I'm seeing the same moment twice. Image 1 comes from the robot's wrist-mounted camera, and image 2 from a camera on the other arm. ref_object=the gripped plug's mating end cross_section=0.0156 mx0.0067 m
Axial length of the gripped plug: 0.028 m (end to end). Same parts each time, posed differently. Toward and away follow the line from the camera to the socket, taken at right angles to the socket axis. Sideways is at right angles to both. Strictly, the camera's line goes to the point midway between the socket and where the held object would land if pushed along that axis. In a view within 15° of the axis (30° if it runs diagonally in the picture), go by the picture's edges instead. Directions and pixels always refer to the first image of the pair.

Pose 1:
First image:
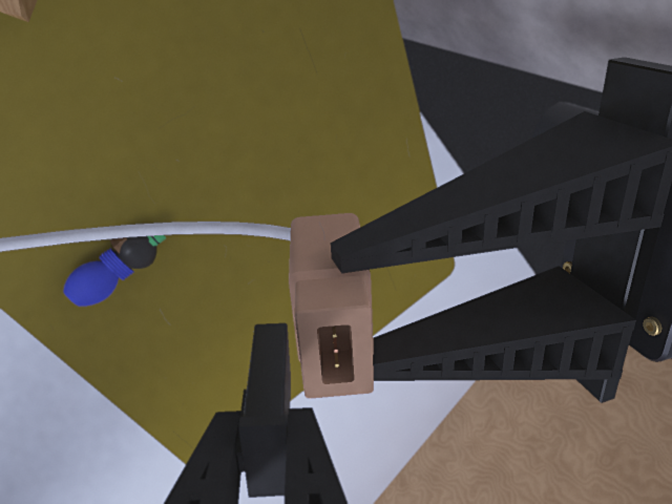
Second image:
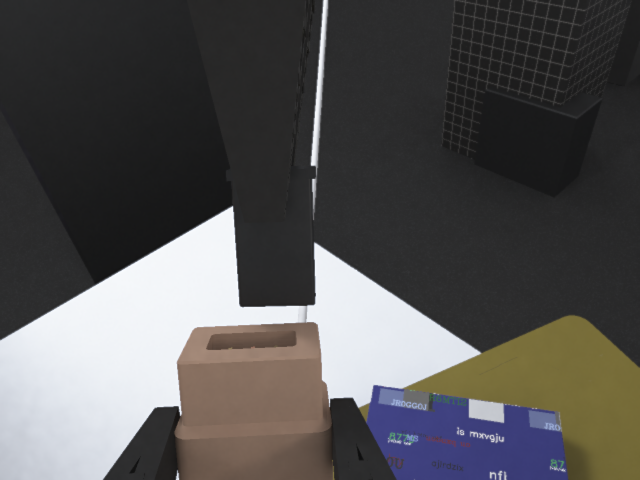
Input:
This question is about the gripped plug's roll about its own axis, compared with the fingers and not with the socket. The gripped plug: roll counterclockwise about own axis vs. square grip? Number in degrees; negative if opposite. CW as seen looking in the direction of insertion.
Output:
0
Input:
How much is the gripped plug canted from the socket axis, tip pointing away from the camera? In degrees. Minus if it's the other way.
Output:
0
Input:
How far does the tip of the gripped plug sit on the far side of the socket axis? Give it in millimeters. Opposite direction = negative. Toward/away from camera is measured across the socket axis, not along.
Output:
-3.4
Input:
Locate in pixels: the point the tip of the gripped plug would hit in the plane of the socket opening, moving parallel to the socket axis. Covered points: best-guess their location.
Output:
(273, 344)

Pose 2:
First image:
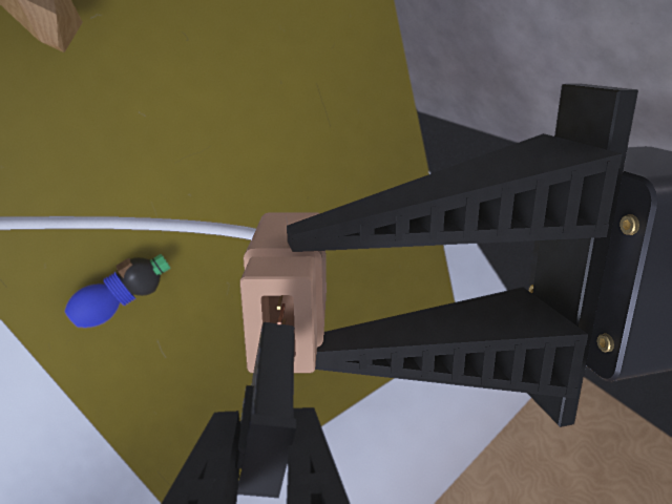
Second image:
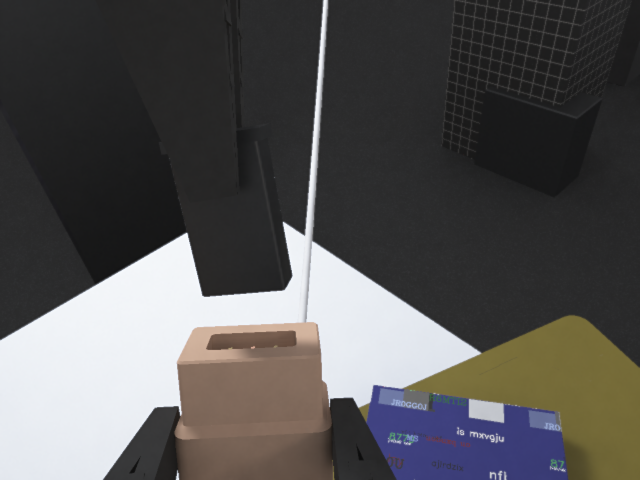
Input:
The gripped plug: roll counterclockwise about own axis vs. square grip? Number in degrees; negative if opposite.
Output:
-12
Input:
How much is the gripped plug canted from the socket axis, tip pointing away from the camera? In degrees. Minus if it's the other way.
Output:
-6
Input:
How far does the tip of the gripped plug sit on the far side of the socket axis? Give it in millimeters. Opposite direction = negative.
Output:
0.2
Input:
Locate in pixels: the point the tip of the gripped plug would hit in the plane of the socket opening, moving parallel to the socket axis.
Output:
(278, 328)

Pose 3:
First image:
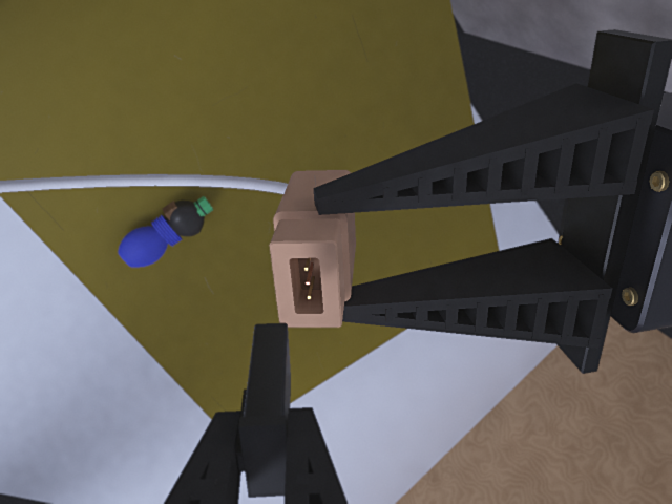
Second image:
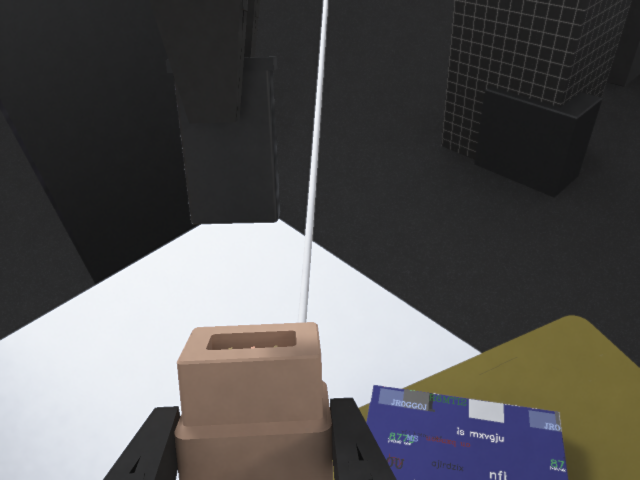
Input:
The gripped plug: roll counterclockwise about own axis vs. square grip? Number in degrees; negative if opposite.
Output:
0
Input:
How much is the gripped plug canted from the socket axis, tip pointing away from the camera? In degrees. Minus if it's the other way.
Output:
2
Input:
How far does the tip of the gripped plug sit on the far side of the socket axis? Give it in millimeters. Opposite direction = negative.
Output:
3.2
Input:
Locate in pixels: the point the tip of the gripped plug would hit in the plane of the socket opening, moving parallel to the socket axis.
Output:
(289, 293)

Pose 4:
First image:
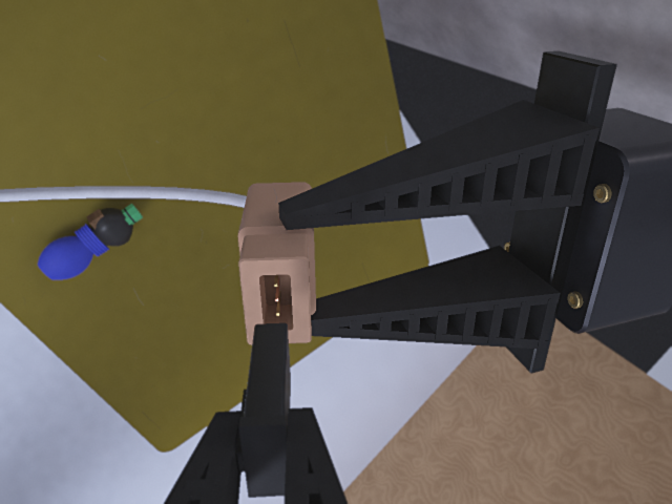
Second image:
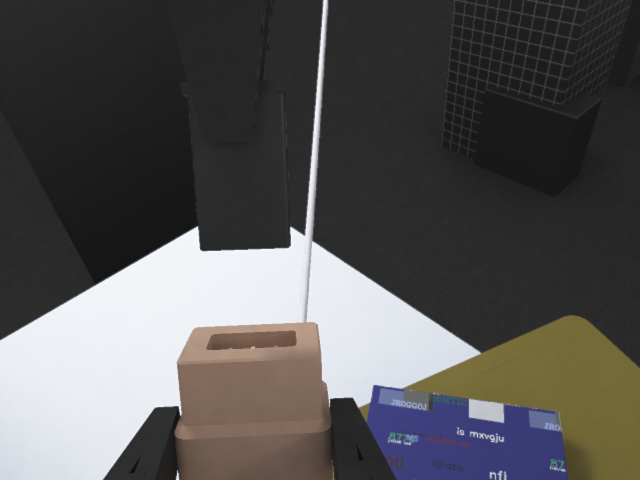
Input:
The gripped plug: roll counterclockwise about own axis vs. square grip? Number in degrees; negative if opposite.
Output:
0
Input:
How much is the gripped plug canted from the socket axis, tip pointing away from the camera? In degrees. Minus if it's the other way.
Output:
0
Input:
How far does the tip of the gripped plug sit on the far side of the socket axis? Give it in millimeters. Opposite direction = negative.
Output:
0.0
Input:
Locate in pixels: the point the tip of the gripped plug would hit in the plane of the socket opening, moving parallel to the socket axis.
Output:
(276, 303)

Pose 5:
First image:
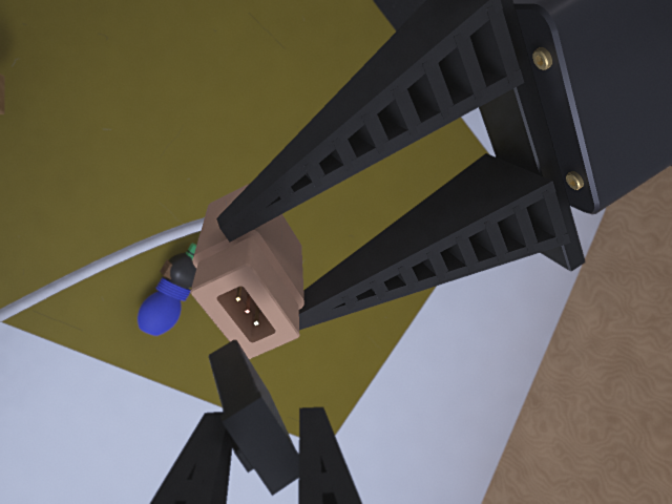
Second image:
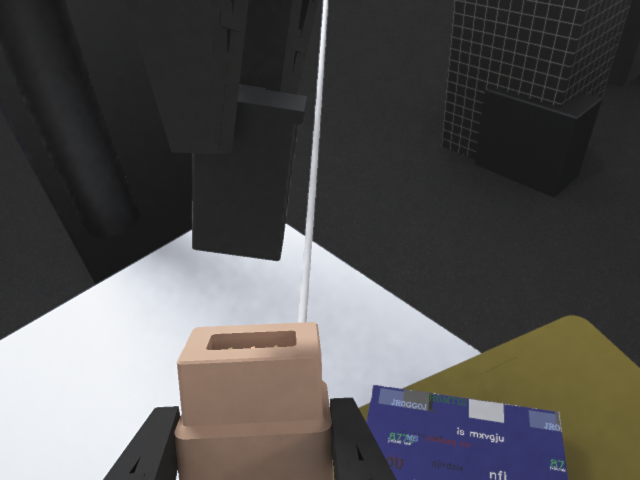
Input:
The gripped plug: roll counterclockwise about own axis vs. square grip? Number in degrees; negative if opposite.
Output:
25
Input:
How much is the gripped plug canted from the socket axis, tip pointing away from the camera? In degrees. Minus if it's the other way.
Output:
20
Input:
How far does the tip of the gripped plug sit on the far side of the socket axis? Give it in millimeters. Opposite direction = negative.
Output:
2.1
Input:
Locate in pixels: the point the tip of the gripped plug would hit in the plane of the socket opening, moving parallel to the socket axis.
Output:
(245, 322)

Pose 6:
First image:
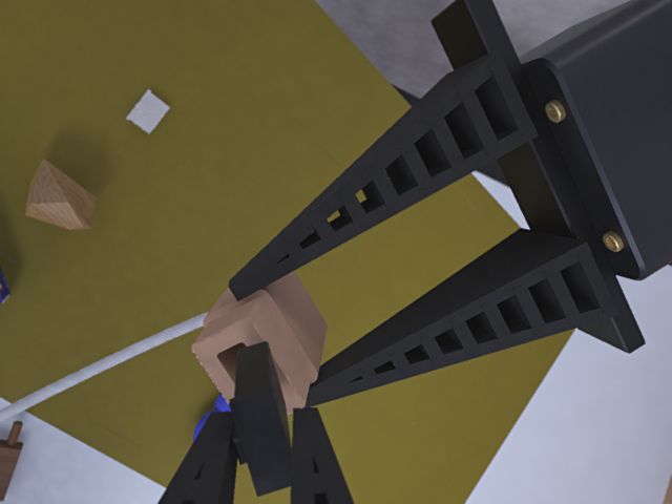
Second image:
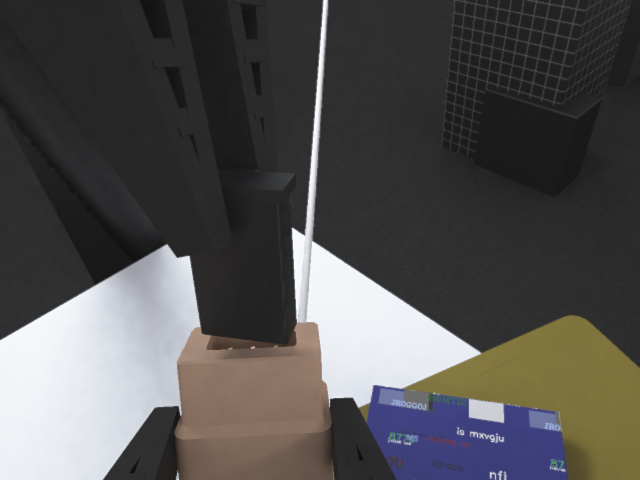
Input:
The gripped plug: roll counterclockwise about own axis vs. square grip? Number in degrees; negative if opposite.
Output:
12
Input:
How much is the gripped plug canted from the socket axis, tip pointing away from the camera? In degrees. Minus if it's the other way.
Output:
11
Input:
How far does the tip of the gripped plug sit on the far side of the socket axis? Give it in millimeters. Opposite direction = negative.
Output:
-3.7
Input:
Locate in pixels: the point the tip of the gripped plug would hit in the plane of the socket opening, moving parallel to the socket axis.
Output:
(265, 368)
